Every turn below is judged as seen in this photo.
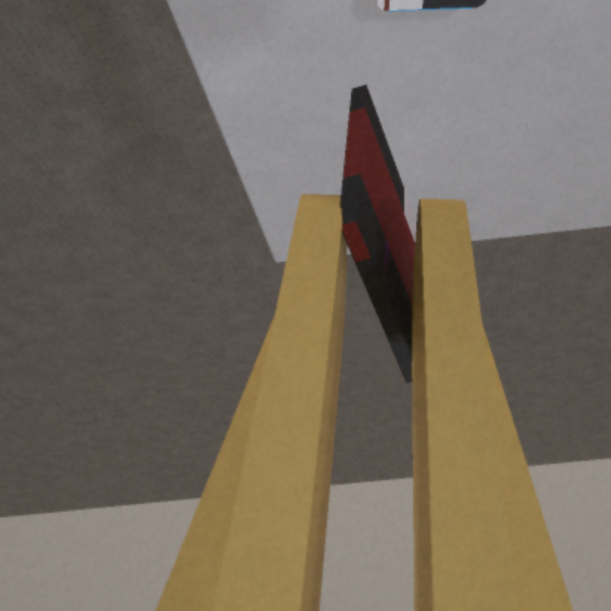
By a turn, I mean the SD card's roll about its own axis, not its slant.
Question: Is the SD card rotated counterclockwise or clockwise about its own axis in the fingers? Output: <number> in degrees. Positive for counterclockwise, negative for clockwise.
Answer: +19.9
